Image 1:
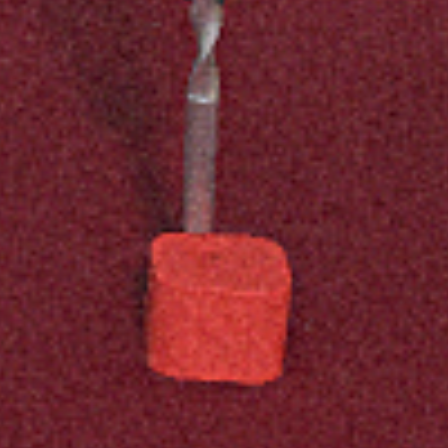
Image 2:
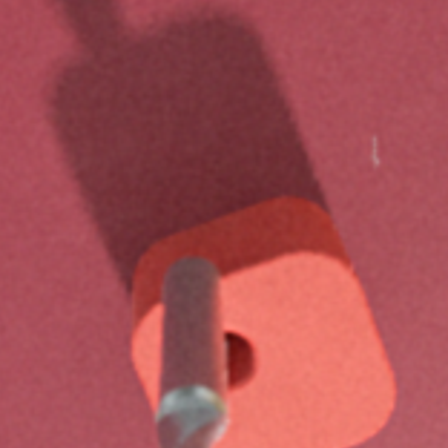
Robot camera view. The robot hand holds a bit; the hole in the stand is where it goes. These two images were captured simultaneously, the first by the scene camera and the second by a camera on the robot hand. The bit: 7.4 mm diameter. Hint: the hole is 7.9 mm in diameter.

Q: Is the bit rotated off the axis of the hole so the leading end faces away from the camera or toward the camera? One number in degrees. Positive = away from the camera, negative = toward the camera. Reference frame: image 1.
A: +2
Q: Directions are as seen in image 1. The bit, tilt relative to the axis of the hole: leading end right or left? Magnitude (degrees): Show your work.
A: Leading end at (196, 229)
50 mm back along its center line: (205, 33)
If it were straight, that would be at (215, 30)
The difference has a component of 9.9 px left
At about 4.48 px/mm, that's 9.9 / 4.48 = 2.2 mm
Its tail end leans asin(2.2 / 50) = 3° that way, so its leading end points right
Answer: right, 3 degrees
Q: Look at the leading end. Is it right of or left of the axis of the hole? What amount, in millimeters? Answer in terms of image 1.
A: left, 1.5 mm
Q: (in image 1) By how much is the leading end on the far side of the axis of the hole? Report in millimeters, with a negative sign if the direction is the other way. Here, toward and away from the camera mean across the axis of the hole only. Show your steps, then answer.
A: Image 1: leading end at (196, 229), hole at (200, 253)
Image 2: leading end at (192, 281), hole at (225, 360)
Let g be the gap along the axis, d the offset away from image 1's camera, and s the offset to the right in image 1
s ≈ -1.5 mm
In image 1 it looks 5.5 mm out along the axis: 0.9 g + 0.44 d = 5.5
In image 2 it looks -10.4 mm out along the axis: 0.41 g - 0.9 d - 0.1 s = -10.4
Solving: g = 0.3 mm, d = 11.9 mm
Answer: +11.9
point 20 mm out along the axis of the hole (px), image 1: (208, 174)
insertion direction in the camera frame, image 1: [-0.02, 0.93, 0.37]
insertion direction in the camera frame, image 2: [-0.03, -0.33, 0.94]
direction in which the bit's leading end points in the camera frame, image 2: [0.00, -0.38, 0.92]
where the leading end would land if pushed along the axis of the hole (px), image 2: (192, 280)
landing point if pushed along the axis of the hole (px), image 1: (196, 230)
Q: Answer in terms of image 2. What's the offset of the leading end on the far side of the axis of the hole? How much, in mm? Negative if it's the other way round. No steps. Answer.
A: -11.5
